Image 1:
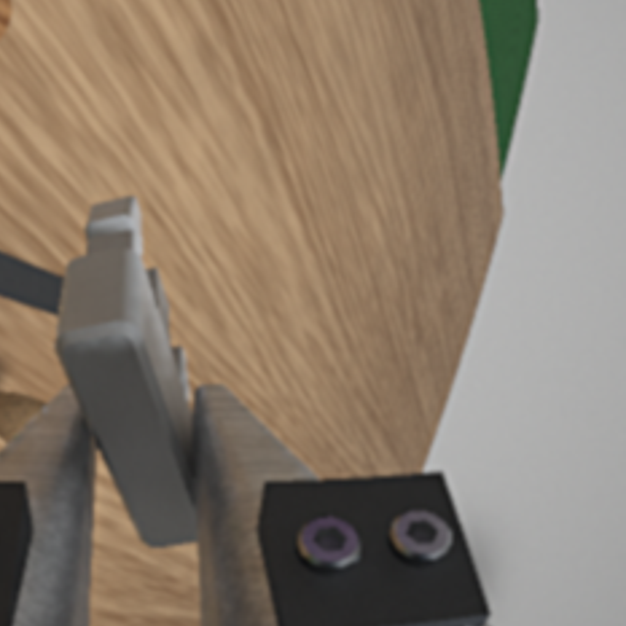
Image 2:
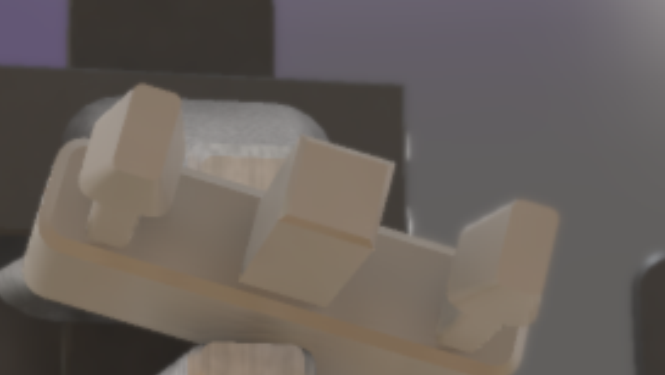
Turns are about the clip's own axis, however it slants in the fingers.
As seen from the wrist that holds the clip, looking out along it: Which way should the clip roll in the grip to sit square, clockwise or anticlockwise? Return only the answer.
clockwise
